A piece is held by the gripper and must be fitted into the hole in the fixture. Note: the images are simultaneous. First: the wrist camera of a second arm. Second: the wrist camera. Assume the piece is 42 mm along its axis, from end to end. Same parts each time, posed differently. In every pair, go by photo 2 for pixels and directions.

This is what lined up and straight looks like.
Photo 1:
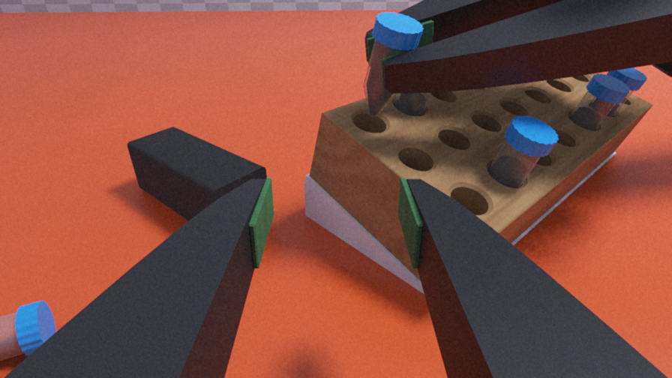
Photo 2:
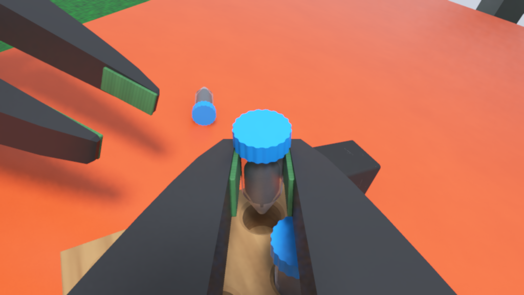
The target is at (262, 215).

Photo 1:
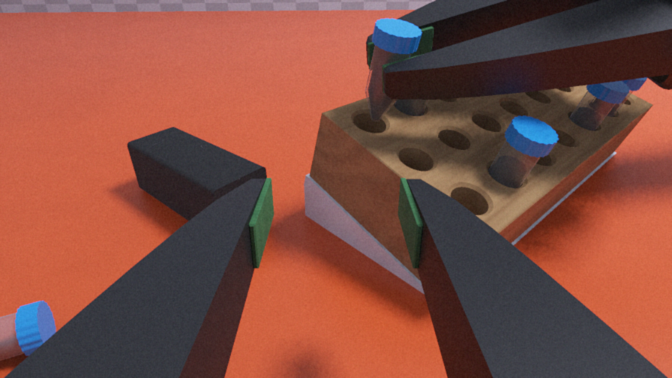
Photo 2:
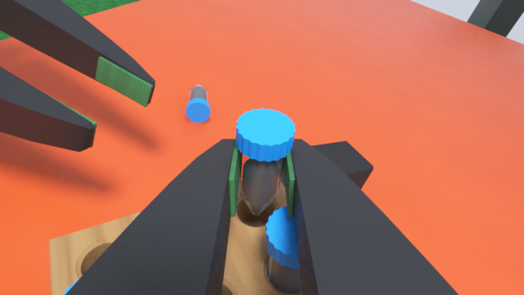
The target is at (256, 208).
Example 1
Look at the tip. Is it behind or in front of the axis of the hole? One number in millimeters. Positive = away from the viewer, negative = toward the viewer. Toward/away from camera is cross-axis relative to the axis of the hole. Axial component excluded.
-2.1

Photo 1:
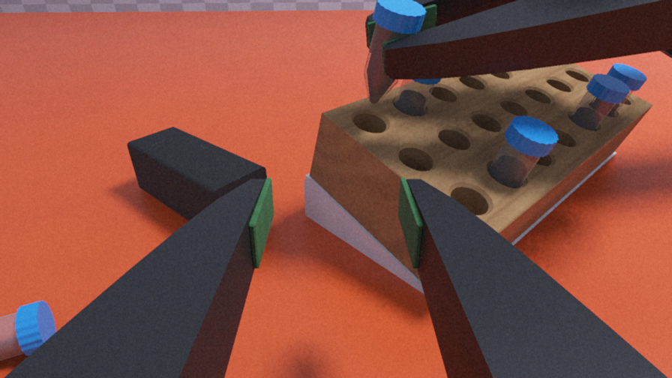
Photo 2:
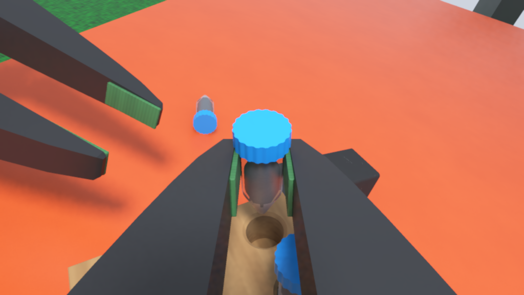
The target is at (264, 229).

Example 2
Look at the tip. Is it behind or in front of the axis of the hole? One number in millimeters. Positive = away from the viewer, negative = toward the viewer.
2.0

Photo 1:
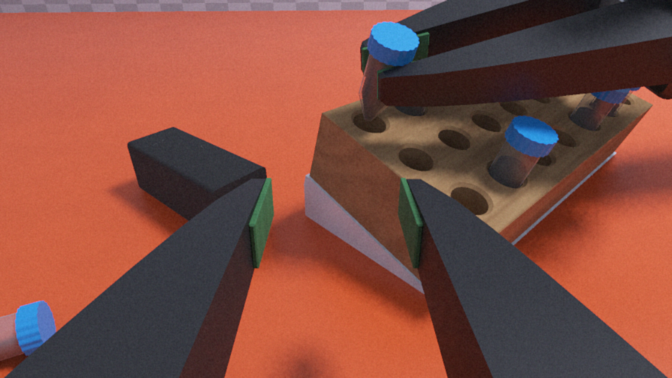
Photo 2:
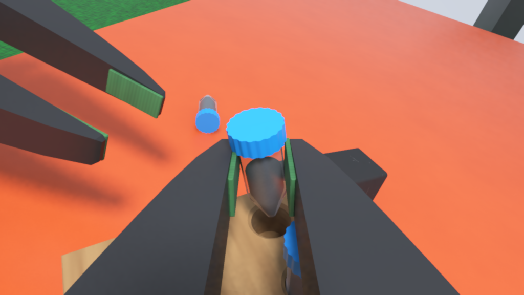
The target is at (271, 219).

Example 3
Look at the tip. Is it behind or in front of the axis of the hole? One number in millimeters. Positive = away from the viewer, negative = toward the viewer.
1.7

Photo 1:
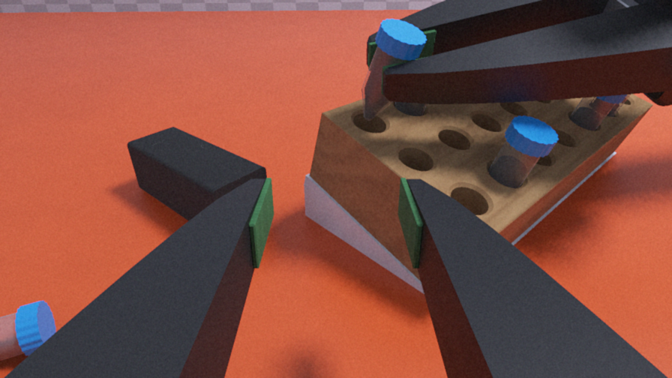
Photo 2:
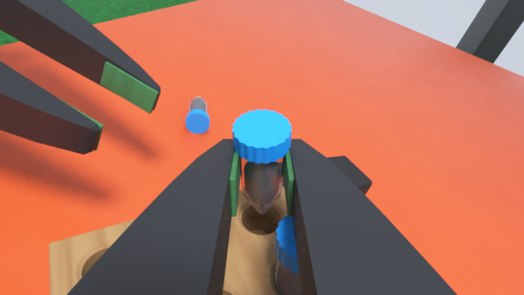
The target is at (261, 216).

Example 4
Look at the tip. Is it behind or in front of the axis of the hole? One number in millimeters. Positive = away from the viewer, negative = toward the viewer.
1.8

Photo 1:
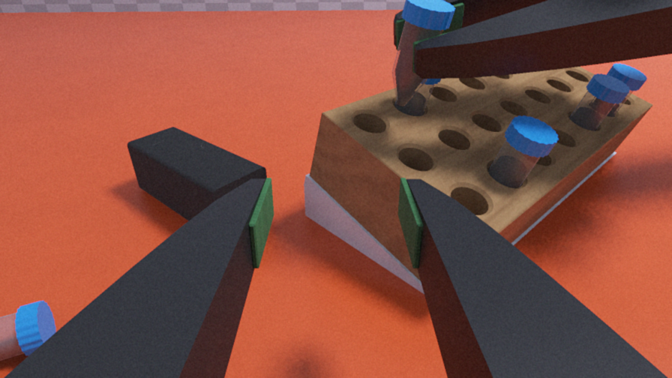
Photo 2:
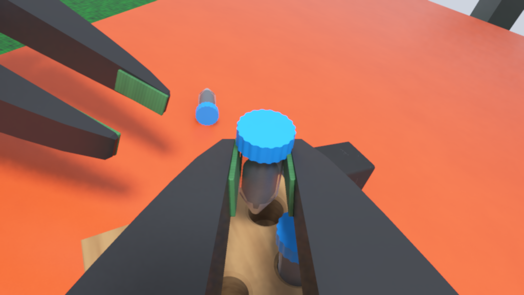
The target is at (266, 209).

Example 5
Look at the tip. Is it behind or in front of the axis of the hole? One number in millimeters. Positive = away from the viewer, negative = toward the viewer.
-9.6
